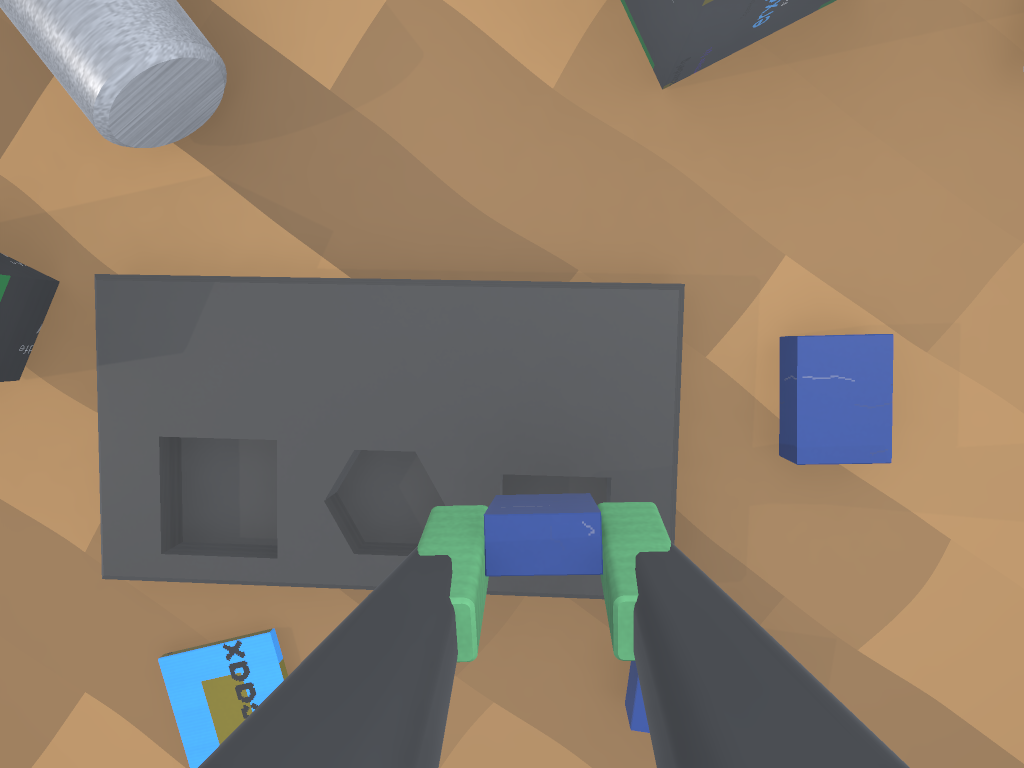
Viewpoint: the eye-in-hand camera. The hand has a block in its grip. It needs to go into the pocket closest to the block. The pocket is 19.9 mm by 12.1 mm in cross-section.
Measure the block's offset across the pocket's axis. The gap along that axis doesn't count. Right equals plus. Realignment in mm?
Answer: 2.0 mm
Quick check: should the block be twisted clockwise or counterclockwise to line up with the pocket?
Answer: clockwise
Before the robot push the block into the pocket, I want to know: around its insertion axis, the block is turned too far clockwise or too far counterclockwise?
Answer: Too far counterclockwise
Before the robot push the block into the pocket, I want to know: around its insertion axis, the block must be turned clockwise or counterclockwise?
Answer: Clockwise
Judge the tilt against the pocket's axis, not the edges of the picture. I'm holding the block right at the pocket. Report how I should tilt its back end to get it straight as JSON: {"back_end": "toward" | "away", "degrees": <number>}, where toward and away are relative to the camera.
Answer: {"back_end": "away", "degrees": 7}
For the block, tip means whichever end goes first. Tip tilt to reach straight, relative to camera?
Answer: 7° toward the camera.
